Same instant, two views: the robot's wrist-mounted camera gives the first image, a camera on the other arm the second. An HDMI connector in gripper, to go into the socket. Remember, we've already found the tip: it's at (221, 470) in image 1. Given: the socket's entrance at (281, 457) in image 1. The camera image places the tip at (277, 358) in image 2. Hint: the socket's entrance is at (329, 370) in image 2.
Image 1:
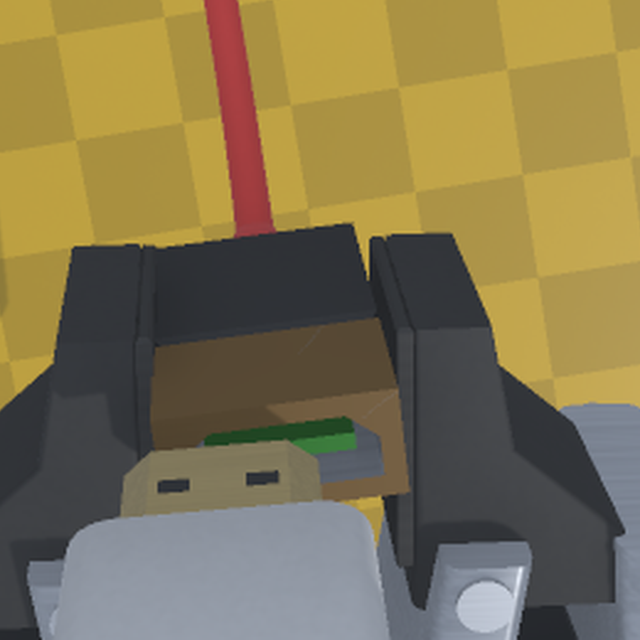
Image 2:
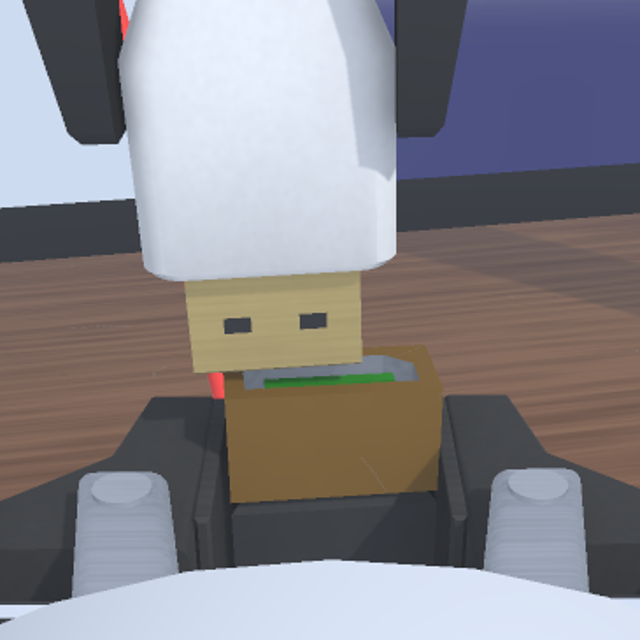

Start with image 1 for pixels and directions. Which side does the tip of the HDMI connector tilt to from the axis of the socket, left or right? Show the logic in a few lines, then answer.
Tip at (221, 470)
10 mm back along its center line: (221, 569)
If it were straight, that would be at (225, 566)
The difference has a component of 4.5 px left
At about 15.36 px/mm, that's 4.5 / 15.36 = 0.3 mm
Its rear end leans asin(0.3 / 10) = 2° that way, so its tip points right
Final answer: Right
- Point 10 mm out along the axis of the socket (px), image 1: (291, 549)
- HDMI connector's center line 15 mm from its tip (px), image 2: (266, 185)
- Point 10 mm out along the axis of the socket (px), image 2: (328, 259)
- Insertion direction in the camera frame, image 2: [0.00, 0.85, 0.52]
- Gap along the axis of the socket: 1.3 mm
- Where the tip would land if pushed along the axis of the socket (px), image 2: (278, 371)
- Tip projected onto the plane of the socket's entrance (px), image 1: (221, 460)
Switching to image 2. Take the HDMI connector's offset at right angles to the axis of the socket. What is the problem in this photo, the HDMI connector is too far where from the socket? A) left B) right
A
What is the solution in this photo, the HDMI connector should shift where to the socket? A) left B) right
B
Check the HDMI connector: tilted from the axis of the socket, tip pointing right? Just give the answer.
Yes
